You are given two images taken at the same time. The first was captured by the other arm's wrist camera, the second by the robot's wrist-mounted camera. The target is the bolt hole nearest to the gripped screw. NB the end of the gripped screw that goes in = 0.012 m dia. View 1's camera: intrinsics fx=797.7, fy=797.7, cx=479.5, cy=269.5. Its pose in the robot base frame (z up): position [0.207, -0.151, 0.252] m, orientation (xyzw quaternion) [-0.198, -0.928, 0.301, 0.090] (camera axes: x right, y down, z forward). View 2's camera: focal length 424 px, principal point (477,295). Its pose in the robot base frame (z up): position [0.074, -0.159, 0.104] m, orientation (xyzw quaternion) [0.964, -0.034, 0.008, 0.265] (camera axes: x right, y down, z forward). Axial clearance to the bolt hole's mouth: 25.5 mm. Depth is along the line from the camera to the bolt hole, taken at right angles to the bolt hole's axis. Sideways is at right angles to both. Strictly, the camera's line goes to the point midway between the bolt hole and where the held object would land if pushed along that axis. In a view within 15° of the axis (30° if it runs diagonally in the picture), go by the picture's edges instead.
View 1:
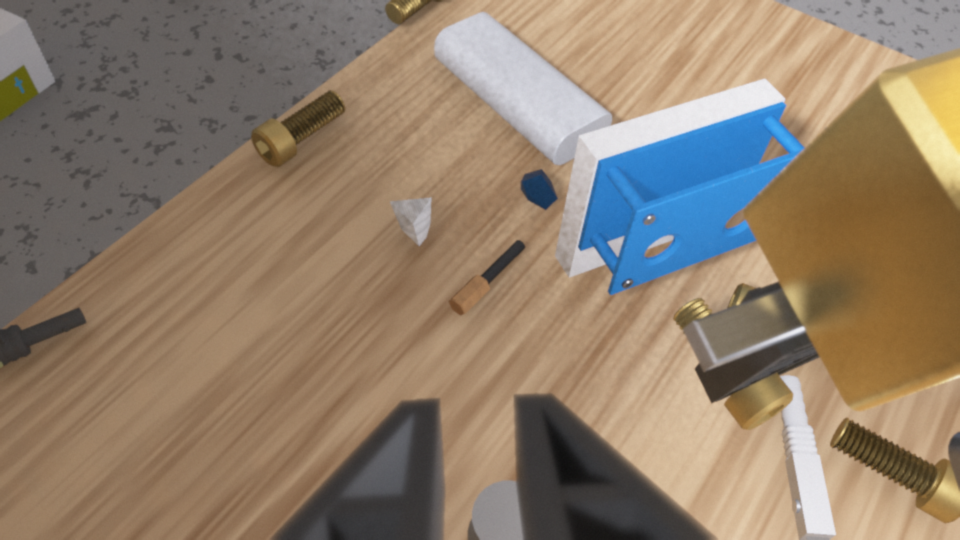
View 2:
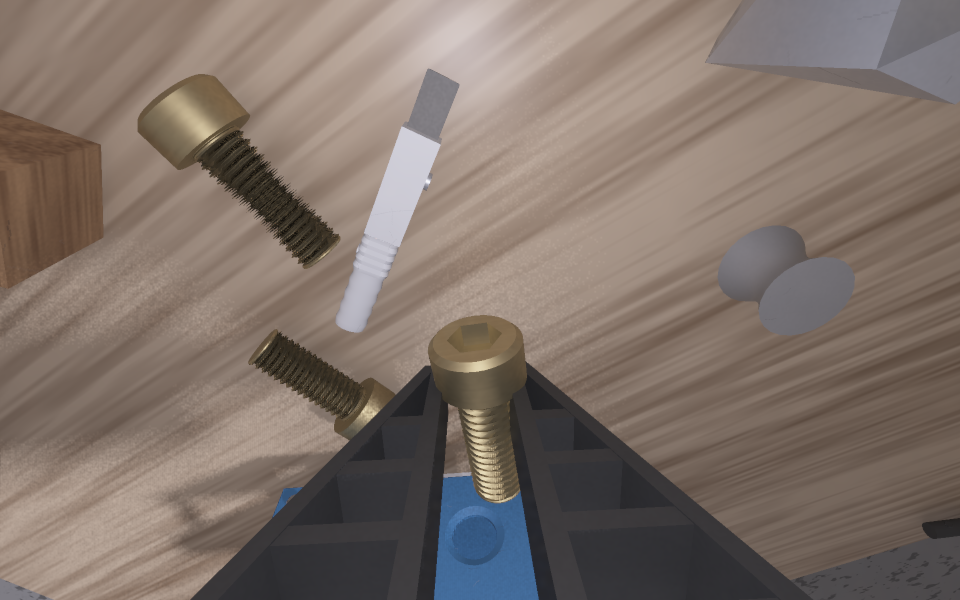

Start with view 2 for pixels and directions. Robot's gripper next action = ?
Swing the gripped screw's rear end 4° to the right and 4° nearer to the camera, pivoting on its tip. Shift the gripped screw 7.2 mm to the left and 3.1 mm further from the camera. Then guide it straight in.
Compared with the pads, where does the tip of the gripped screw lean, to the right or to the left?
right
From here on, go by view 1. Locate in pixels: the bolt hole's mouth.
(661,250)
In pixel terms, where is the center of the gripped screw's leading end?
(687,308)
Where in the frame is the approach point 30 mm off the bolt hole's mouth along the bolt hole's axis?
(711,316)
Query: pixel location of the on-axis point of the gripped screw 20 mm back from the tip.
(725,357)
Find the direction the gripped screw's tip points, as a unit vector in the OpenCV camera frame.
[-0.49, -0.75, 0.45]
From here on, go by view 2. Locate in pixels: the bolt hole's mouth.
(474,533)
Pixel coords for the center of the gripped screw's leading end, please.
(498,482)
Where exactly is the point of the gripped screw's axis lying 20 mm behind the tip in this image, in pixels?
(488,419)
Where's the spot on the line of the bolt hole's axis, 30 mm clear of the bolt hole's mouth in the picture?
(466,461)
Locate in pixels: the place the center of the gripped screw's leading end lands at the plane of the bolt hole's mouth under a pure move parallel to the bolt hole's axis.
(502,542)
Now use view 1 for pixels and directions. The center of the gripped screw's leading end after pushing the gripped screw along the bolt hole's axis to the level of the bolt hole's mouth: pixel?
(645,251)
